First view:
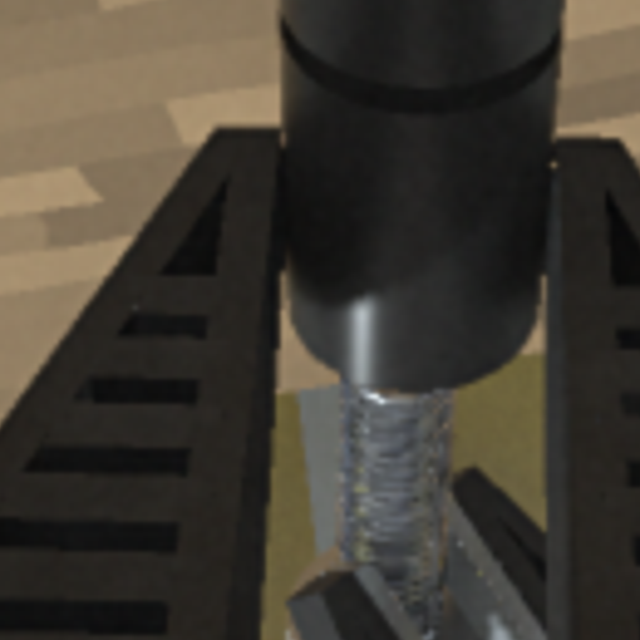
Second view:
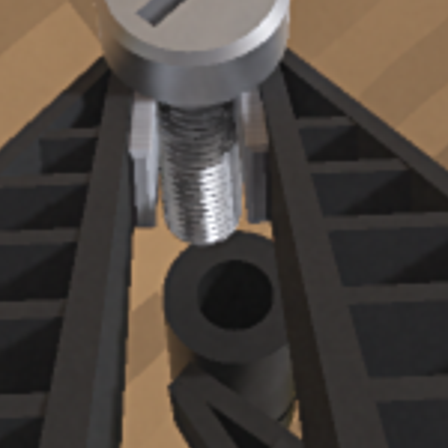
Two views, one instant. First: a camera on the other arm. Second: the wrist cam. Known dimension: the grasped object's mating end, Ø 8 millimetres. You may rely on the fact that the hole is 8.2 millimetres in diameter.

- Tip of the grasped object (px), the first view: (399, 354)
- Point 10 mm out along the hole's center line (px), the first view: (410, 400)
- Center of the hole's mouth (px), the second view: (235, 294)
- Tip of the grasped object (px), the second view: (202, 213)
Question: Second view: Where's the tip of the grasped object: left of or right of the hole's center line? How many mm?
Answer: Left, 3.2 mm
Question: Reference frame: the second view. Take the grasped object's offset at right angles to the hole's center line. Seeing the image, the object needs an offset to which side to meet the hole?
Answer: The right
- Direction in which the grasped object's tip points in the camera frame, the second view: [0.02, 0.51, 0.86]
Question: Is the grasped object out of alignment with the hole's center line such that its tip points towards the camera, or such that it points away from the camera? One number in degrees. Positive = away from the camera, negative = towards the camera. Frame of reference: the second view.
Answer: -1
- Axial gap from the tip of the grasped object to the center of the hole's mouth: 11.2 mm
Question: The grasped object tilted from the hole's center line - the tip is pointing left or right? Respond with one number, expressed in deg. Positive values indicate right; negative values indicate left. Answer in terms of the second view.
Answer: 0
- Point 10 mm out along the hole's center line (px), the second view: (235, 252)
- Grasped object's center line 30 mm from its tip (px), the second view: (193, 31)
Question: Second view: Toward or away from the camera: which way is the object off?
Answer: Away from the camera
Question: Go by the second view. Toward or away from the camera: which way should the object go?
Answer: Toward the camera
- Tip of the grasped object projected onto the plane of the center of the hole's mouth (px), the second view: (204, 262)
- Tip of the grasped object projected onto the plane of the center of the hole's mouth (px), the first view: (402, 236)
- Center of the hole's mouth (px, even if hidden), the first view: (413, 295)
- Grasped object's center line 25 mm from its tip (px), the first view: (390, 572)
